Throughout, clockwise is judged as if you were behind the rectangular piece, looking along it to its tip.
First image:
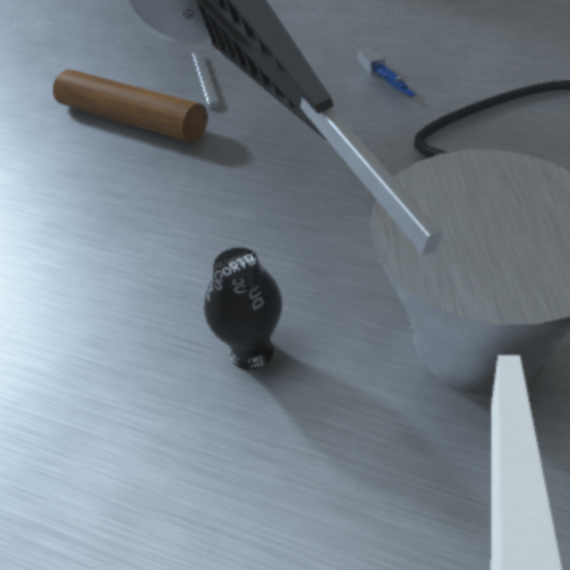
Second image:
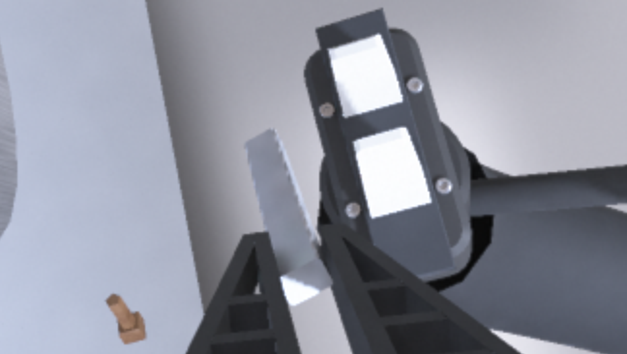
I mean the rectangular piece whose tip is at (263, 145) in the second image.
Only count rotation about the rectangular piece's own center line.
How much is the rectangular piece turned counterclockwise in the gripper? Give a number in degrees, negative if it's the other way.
23
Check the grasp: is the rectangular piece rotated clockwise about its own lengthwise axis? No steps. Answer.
no
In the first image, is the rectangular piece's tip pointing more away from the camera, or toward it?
toward
